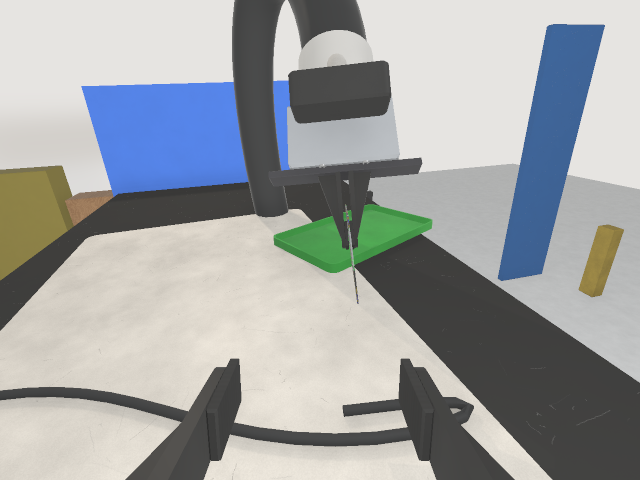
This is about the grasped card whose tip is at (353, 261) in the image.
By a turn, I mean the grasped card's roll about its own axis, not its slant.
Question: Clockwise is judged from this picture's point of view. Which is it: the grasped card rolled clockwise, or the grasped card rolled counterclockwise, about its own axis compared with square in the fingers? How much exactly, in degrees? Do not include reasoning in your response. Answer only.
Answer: Counterclockwise, 2°
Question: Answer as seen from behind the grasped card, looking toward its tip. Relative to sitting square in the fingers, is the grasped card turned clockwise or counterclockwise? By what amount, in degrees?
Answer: Clockwise, 2°
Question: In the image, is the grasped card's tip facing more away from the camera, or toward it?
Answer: Toward
